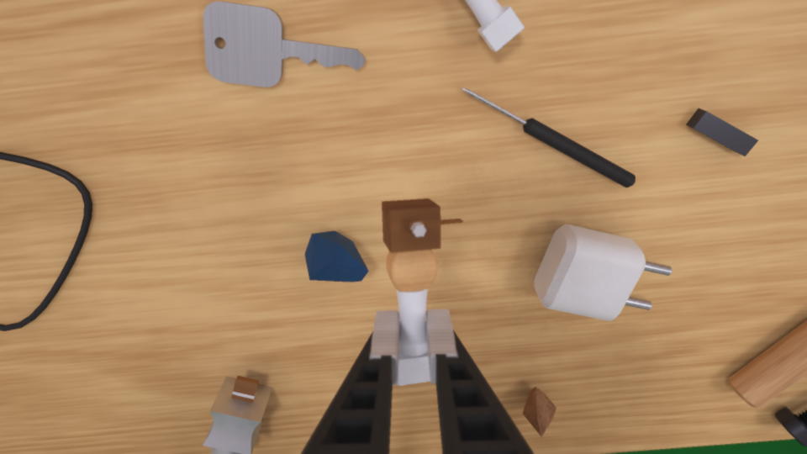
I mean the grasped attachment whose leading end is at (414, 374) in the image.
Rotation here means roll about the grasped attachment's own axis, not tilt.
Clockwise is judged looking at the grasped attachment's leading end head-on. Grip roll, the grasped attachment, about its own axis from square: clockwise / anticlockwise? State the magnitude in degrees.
Clockwise, 12 degrees
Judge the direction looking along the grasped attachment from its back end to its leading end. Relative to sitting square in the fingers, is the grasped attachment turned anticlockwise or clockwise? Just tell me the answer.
Anticlockwise
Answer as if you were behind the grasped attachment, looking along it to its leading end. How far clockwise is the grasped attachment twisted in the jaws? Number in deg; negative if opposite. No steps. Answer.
-12
